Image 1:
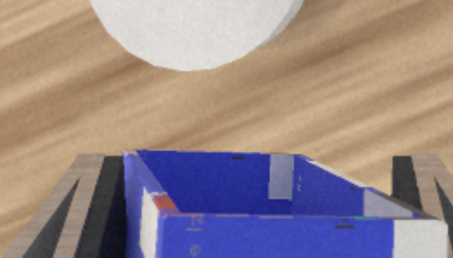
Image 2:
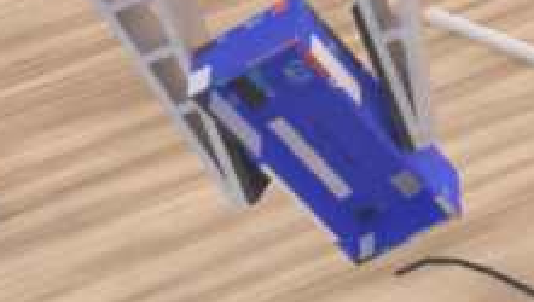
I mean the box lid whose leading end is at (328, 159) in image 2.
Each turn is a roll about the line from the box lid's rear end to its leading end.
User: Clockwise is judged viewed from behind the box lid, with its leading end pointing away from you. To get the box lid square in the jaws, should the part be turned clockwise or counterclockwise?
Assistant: counterclockwise
